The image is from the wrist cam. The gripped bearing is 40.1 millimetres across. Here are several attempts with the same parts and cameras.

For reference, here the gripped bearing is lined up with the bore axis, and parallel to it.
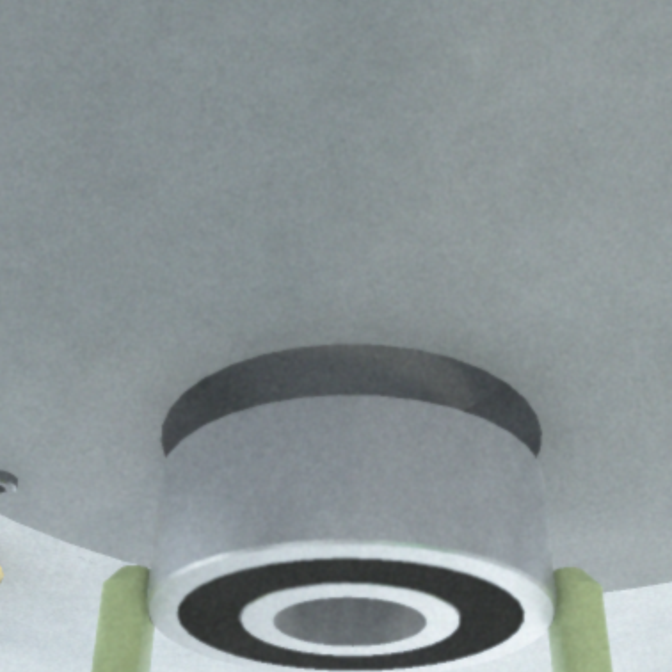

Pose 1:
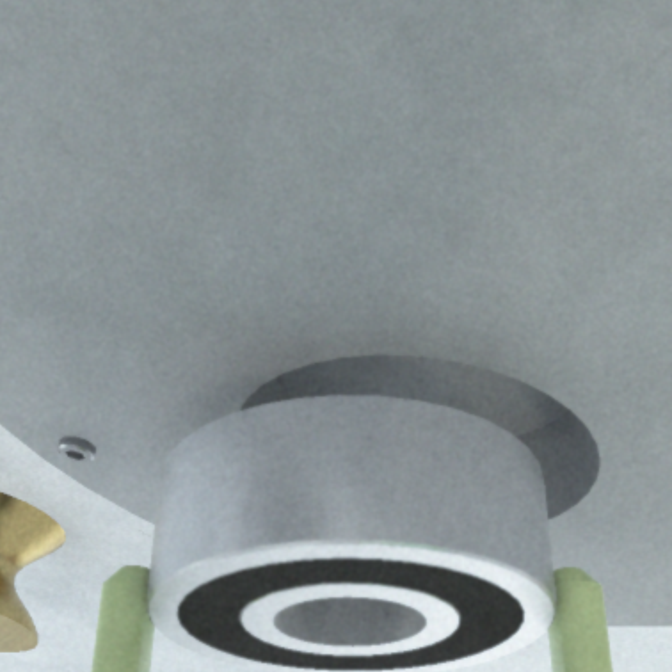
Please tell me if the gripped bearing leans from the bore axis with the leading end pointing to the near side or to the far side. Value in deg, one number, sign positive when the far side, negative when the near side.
0

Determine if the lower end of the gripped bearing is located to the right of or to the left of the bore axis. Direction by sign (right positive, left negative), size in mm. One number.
-6.2

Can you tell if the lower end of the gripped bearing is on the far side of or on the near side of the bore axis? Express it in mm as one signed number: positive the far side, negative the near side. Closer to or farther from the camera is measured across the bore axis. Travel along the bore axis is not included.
-4.0

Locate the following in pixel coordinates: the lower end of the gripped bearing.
(350, 496)

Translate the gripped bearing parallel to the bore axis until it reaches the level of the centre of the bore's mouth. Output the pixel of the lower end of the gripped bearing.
(359, 435)

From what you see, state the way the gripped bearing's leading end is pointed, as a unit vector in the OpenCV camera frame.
[0.02, -0.89, 0.46]

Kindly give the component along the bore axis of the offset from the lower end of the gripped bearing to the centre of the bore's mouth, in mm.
7.5 mm

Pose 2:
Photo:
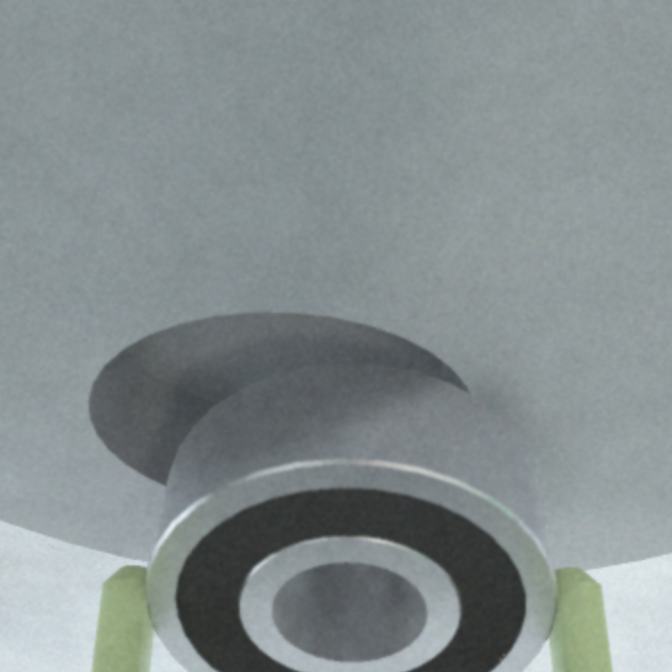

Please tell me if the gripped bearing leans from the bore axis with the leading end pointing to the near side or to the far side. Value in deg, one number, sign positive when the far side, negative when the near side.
20

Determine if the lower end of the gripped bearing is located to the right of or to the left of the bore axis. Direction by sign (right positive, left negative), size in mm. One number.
7.6

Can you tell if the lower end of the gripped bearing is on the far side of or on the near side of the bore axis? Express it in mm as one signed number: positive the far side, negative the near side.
5.9

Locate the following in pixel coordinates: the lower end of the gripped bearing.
(351, 514)

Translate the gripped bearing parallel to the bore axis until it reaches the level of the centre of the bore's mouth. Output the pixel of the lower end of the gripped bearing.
(351, 456)

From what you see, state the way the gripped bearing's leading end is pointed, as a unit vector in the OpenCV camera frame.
[0.05, -0.67, 0.74]

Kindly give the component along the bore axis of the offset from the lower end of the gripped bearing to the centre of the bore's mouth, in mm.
7.2 mm

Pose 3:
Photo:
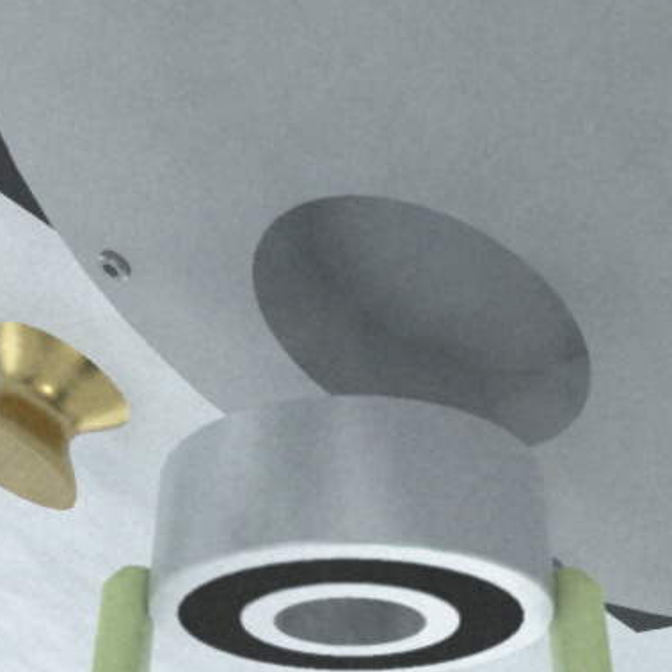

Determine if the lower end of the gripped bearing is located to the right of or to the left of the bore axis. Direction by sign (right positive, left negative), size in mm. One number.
1.9

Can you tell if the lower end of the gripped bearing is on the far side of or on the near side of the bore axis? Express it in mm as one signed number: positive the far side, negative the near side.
2.3

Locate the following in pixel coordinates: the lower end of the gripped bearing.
(350, 496)

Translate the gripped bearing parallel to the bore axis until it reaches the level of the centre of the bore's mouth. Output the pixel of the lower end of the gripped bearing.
(421, 358)

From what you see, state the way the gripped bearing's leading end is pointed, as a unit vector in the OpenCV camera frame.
[0.02, -0.89, 0.46]

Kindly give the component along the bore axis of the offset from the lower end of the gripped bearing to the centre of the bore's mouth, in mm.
19.9 mm

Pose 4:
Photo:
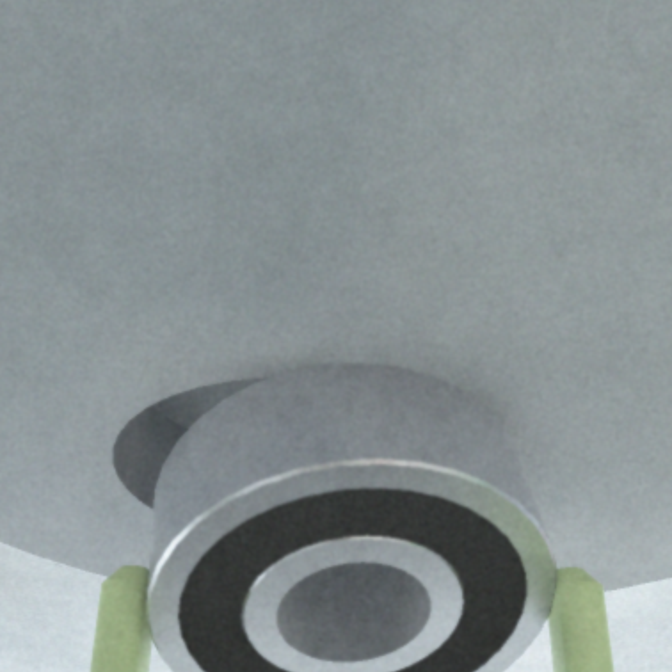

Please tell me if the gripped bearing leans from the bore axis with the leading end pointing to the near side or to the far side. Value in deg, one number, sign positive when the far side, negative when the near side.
20

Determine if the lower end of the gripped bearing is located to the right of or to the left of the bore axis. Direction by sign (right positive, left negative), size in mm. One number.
5.8

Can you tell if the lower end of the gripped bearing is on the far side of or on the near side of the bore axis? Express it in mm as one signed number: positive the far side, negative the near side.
-4.9

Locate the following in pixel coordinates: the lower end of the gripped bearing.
(340, 514)

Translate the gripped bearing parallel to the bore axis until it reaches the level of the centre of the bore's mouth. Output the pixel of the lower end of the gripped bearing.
(340, 455)

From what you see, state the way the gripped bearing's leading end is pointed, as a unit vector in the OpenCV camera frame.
[-0.08, -0.67, 0.74]

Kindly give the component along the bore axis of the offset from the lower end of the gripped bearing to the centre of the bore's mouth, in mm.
7.3 mm

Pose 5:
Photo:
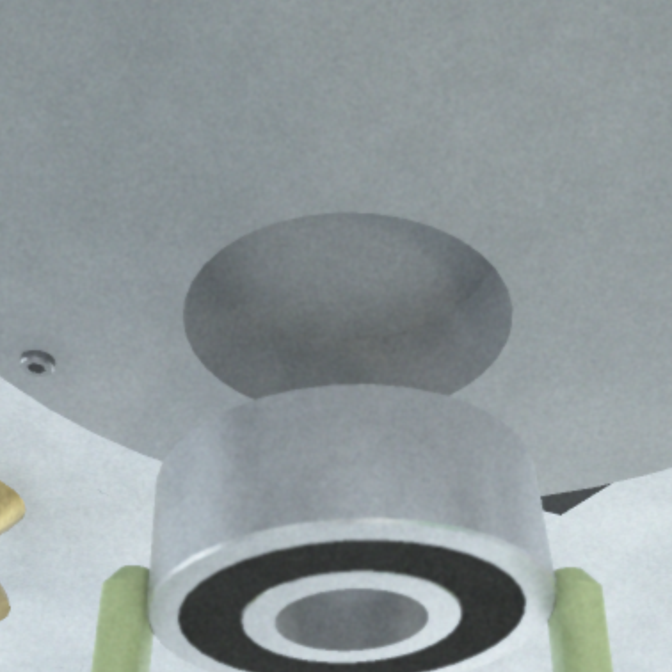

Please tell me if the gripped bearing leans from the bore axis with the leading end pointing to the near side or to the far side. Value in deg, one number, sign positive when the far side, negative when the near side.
4

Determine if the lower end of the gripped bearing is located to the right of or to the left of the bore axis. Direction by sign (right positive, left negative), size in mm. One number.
-0.1

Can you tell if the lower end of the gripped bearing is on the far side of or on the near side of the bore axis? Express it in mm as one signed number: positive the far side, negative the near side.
-5.0

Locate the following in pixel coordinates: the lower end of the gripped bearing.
(345, 499)

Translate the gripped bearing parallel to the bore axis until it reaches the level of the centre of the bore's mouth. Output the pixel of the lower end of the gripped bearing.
(345, 304)

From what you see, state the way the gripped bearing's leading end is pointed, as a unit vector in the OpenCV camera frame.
[-0.03, -0.84, 0.54]

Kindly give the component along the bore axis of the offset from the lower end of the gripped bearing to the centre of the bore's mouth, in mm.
26.4 mm

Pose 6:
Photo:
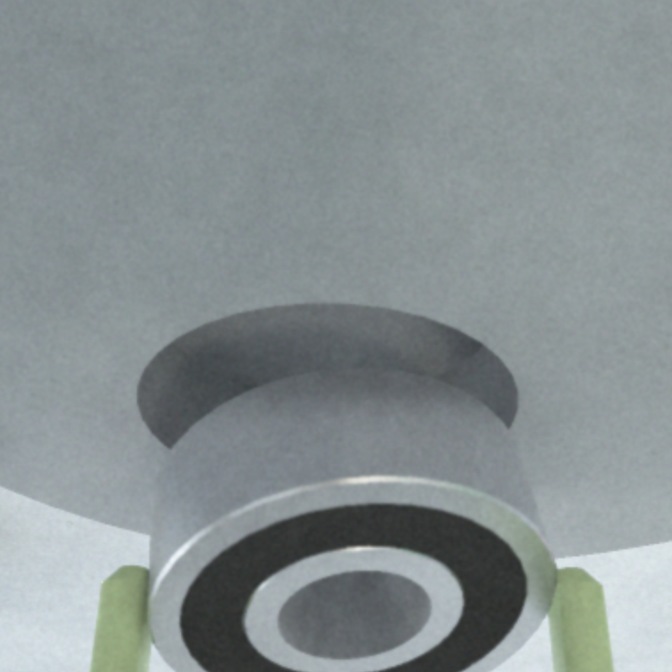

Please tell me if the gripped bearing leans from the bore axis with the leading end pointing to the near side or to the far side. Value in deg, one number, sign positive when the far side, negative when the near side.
17

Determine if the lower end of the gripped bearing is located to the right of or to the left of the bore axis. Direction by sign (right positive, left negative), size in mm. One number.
1.4

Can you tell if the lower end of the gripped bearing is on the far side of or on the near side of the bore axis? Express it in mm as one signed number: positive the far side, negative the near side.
4.3

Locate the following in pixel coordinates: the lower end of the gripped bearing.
(338, 509)

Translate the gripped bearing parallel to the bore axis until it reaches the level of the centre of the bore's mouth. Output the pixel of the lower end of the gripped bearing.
(339, 433)

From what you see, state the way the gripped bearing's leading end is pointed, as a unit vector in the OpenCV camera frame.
[-0.09, -0.73, 0.68]

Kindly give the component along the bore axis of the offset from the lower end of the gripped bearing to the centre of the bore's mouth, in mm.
9.2 mm

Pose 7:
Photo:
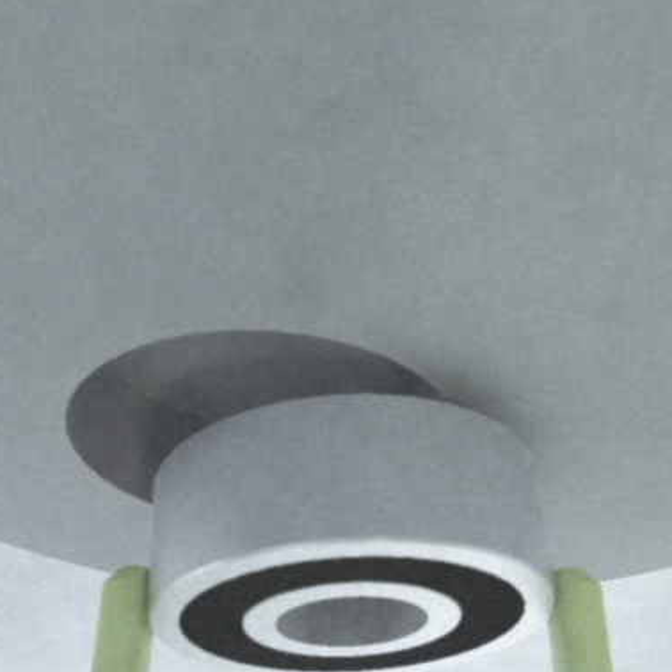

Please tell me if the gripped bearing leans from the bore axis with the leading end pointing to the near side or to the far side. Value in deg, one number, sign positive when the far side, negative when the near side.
1

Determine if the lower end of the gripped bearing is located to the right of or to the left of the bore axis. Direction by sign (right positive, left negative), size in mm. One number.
8.7

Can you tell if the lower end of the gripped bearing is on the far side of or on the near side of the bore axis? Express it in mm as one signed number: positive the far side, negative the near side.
3.1

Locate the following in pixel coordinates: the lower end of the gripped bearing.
(344, 496)

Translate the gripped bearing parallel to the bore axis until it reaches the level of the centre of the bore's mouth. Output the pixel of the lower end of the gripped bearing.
(344, 461)

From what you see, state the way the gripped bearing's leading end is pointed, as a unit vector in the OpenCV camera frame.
[-0.04, -0.88, 0.47]

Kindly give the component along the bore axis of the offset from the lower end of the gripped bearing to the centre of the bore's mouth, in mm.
4.2 mm
